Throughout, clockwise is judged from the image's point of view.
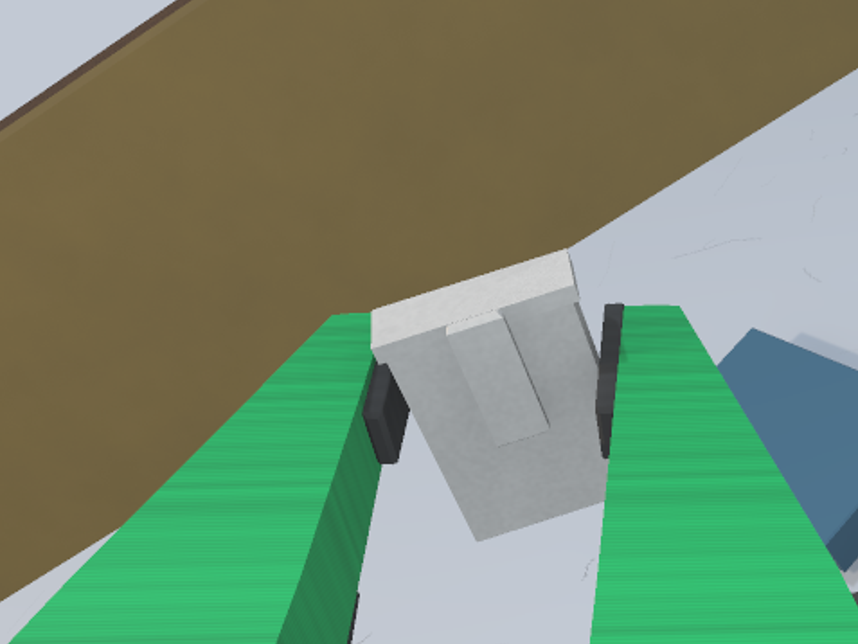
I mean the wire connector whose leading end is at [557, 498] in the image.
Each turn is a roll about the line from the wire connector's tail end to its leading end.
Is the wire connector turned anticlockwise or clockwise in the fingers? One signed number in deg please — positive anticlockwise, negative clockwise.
12
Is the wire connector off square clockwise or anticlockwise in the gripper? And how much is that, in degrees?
12 deg anticlockwise
